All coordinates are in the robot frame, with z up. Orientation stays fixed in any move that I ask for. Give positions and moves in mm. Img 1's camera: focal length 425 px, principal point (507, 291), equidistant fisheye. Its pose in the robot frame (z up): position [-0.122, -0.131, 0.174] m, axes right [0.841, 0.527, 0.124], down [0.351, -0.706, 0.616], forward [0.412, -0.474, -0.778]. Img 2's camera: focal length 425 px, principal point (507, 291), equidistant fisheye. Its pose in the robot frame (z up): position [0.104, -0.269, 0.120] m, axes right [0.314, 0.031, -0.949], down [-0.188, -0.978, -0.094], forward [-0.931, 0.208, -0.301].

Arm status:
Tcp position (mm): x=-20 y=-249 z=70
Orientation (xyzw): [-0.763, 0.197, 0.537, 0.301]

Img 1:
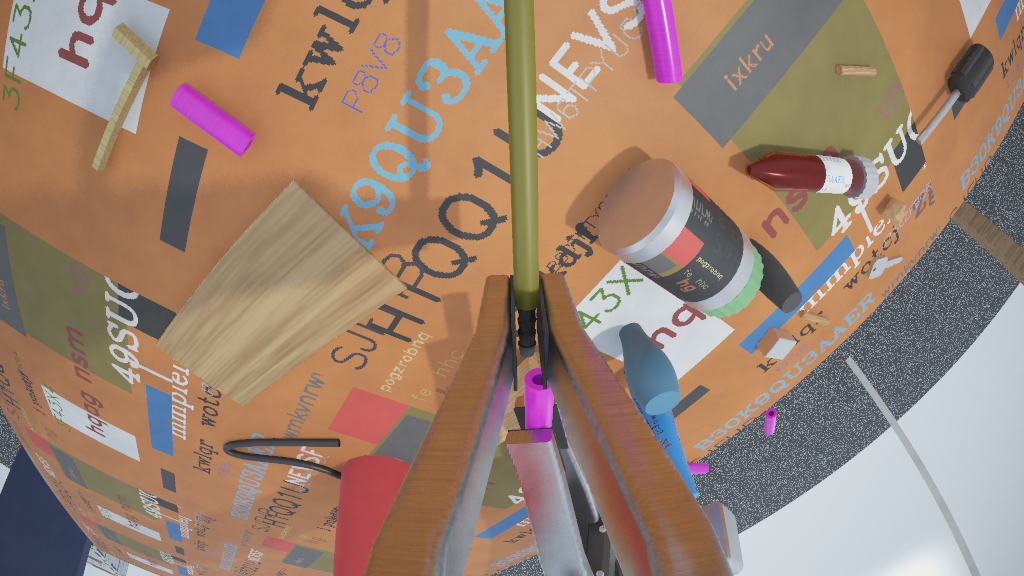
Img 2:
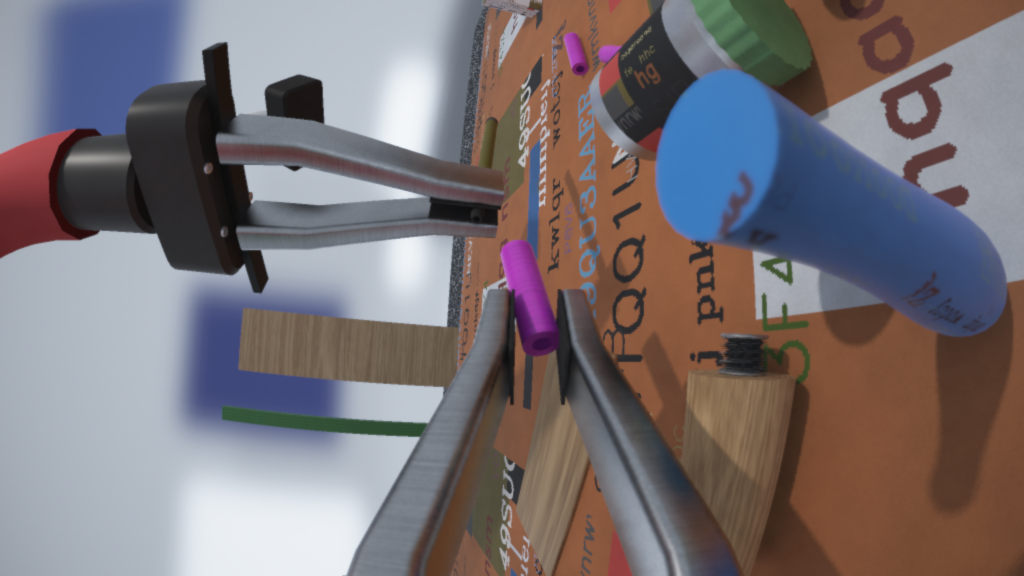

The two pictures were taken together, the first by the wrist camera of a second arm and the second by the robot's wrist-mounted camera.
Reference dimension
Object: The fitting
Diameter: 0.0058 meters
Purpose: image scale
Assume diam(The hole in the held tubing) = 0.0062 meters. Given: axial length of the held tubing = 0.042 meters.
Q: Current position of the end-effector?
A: x=-20 y=-249 z=70
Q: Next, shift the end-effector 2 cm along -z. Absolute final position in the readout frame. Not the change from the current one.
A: x=-20 y=-249 z=50
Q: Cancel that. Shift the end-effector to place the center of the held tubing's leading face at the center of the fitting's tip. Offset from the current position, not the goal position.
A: x=-20 y=19 z=11
